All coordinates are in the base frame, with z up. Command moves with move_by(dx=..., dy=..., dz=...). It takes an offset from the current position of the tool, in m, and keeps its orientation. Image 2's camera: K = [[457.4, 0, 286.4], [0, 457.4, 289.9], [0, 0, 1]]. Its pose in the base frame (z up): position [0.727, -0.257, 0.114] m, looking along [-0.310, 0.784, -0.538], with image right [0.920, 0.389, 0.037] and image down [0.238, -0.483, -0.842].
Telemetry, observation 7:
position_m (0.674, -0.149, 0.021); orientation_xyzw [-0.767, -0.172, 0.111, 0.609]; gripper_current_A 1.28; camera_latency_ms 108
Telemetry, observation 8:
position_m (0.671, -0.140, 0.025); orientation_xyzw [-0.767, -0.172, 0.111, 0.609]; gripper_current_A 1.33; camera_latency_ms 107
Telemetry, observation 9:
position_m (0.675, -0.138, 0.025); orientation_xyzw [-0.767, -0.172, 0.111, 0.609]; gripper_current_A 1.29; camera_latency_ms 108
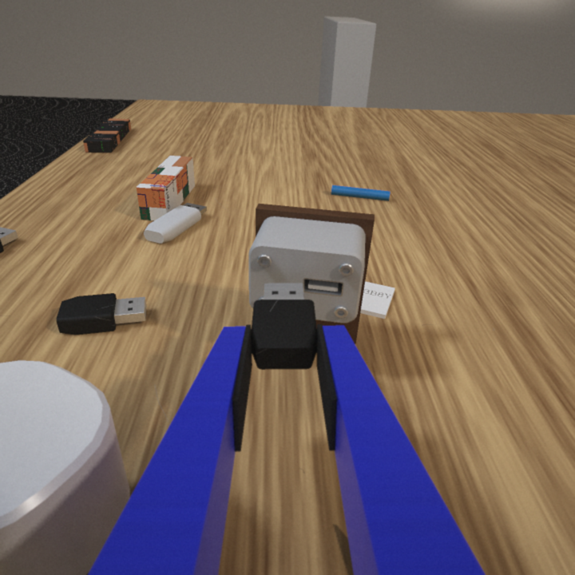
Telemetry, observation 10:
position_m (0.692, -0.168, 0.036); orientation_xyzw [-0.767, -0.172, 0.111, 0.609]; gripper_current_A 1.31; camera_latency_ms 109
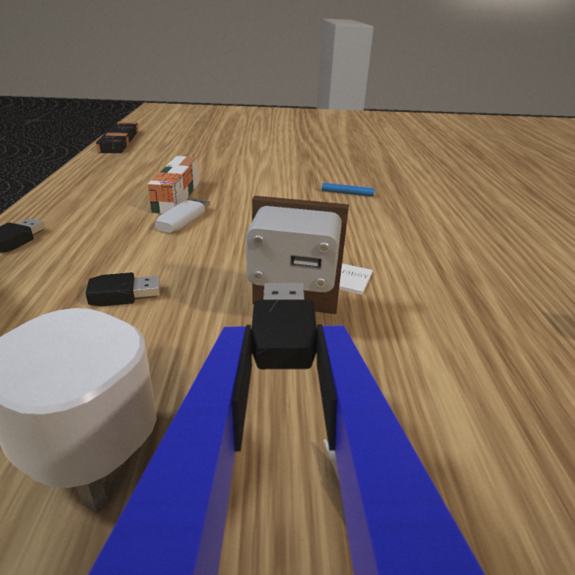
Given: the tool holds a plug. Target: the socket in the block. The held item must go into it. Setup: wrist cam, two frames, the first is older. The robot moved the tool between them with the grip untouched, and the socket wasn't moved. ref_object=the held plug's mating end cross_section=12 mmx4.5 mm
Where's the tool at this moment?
(0.692, -0.168, 0.036)
